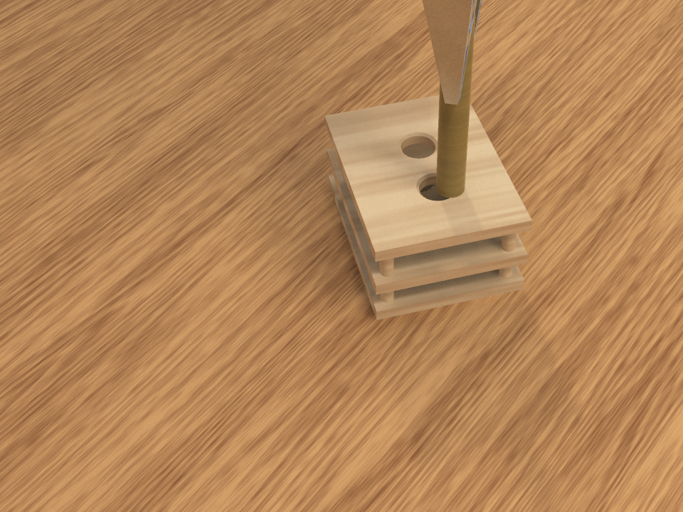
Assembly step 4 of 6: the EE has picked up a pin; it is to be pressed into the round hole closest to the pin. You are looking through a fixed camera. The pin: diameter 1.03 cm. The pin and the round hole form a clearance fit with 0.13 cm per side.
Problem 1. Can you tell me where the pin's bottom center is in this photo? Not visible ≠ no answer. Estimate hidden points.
(450, 187)

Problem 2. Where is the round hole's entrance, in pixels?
(437, 186)

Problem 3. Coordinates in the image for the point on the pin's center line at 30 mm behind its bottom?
(453, 122)

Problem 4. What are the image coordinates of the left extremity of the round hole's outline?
(419, 185)

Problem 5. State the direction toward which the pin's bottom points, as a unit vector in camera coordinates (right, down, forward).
[0.04, 0.69, 0.72]

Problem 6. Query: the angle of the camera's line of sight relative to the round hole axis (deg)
47°

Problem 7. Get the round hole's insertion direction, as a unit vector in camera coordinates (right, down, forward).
[0.04, 0.69, 0.72]

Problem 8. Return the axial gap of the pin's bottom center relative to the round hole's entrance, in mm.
0.1 mm

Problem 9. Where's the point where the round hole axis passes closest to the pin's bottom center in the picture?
(437, 186)

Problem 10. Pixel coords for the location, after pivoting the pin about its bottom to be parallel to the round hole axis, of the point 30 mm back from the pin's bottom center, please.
(453, 122)

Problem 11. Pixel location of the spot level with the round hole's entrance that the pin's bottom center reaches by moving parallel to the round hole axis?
(450, 188)

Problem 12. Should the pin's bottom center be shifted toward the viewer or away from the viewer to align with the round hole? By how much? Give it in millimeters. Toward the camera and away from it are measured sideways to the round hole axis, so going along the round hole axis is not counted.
Away, 0.6 mm

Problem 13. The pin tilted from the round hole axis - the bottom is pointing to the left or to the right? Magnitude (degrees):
0°

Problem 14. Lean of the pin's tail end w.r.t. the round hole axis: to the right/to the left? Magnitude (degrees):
0°

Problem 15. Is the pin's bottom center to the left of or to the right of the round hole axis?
Right

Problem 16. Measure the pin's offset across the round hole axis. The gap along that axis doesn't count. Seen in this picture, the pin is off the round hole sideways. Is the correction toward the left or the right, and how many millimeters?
Toward the left, 4.8 mm
